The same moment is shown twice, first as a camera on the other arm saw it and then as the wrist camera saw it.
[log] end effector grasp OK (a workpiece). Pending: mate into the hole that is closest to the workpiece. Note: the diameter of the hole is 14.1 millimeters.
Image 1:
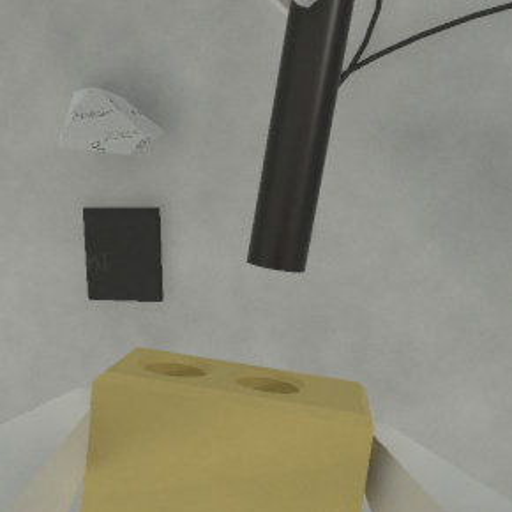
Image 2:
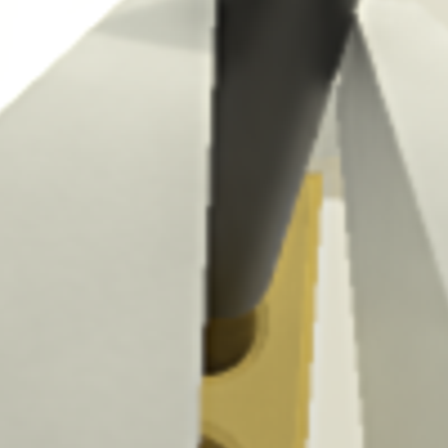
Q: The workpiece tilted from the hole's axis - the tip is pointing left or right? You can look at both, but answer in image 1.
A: Left

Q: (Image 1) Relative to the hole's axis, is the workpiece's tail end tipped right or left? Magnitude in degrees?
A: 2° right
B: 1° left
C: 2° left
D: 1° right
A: A

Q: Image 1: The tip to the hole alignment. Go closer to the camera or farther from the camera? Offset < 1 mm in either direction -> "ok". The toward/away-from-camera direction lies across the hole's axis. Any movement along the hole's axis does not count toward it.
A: ok

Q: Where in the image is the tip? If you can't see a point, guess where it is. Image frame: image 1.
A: [275, 266]

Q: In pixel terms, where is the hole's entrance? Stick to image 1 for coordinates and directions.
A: [268, 380]

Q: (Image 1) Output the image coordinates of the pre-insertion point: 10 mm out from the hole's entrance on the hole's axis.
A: [274, 336]

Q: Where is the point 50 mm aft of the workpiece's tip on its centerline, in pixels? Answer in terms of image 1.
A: [318, 23]

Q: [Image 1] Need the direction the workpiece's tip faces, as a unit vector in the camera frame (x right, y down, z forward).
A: [-0.16, 0.97, 0.16]

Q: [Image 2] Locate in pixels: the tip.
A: [220, 265]

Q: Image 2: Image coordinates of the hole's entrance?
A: [205, 317]

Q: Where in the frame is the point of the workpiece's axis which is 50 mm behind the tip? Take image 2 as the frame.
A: [269, 65]

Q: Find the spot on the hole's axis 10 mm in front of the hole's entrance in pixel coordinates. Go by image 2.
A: [210, 292]

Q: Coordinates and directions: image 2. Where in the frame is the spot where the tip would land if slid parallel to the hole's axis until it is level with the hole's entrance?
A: [206, 330]

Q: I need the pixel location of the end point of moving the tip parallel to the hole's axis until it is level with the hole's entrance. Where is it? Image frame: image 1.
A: [260, 379]
